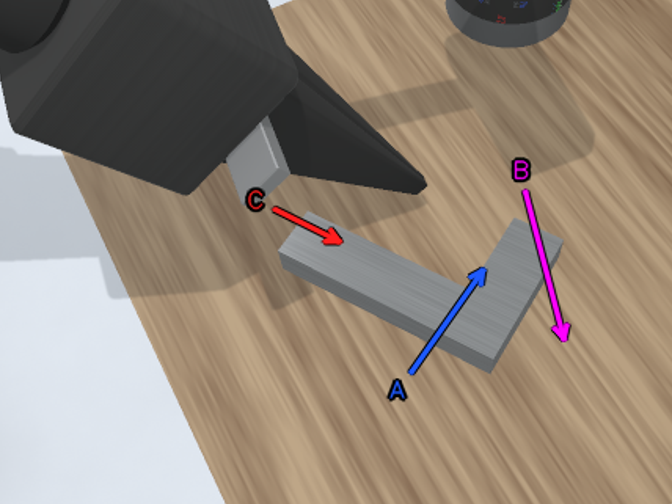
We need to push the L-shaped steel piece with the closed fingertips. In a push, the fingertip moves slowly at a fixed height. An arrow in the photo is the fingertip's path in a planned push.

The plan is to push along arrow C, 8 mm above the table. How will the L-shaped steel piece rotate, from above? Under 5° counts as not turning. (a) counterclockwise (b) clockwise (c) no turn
c
